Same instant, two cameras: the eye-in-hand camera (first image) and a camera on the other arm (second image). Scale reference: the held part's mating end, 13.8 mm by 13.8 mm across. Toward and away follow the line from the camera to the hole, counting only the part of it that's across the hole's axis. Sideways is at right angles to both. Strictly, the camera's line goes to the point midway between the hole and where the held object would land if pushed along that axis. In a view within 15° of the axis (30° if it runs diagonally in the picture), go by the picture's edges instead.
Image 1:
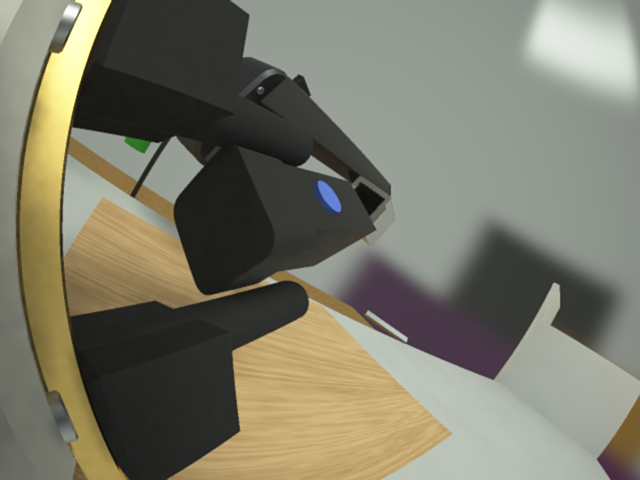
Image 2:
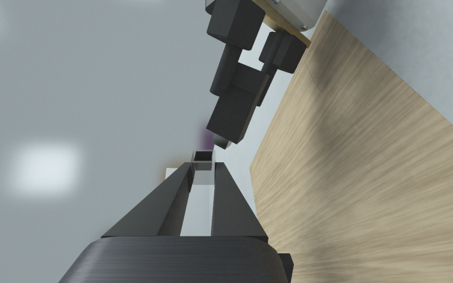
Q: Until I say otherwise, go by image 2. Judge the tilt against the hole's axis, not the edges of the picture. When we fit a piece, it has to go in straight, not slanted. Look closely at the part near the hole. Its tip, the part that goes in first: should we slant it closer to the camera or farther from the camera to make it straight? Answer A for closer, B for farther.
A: B

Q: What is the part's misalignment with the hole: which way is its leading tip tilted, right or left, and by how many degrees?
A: Left, 21 degrees

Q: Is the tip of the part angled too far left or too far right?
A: Too far left

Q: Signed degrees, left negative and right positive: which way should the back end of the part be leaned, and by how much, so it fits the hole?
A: -21°

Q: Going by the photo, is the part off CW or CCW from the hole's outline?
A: It's off 24° CW.

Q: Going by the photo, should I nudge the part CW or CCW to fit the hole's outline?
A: Nudge it 24° CCW.

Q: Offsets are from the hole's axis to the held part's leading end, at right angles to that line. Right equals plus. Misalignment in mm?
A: 15.4 mm

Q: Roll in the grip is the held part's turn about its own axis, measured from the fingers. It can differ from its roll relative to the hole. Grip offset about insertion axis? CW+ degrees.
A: -31°

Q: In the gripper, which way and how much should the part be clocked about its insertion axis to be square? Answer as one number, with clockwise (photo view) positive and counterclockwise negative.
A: 31°

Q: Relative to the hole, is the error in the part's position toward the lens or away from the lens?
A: Away from the lens

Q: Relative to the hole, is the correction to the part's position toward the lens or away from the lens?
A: Toward the lens

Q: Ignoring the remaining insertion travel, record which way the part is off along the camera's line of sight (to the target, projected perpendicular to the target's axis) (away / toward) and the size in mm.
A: Away, 3.8 mm
